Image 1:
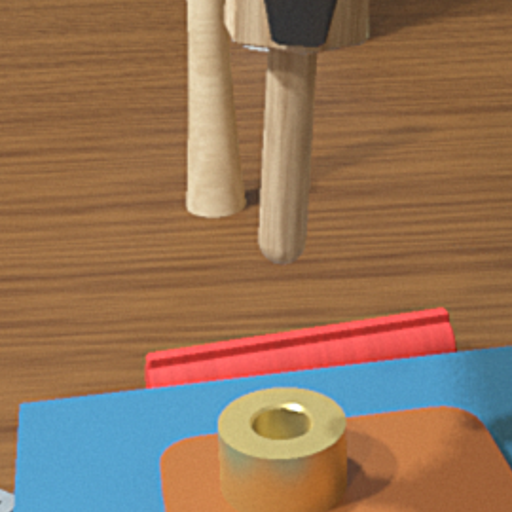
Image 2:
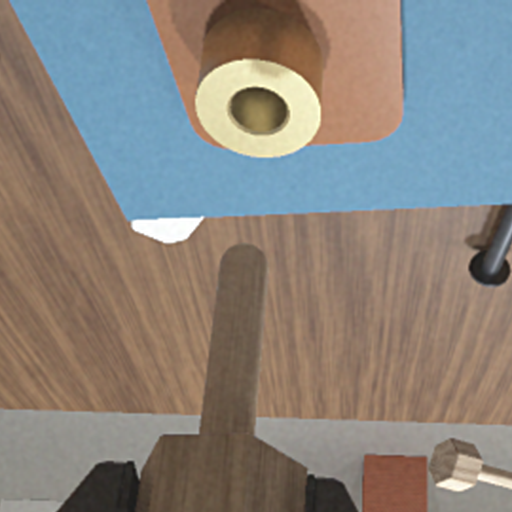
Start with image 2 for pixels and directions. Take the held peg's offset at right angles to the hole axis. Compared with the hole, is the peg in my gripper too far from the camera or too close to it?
It's too close to the camera.

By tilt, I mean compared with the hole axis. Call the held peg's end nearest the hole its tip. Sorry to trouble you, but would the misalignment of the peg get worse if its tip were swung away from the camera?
Yes
